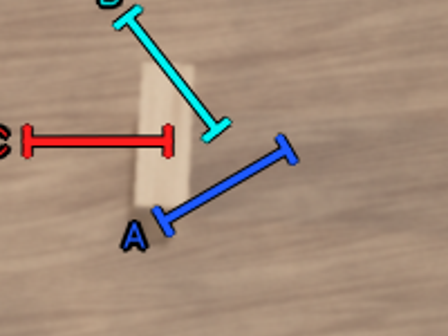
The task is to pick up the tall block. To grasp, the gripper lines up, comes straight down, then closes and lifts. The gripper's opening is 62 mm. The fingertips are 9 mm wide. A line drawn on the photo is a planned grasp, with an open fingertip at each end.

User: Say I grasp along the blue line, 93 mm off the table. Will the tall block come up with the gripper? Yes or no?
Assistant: No
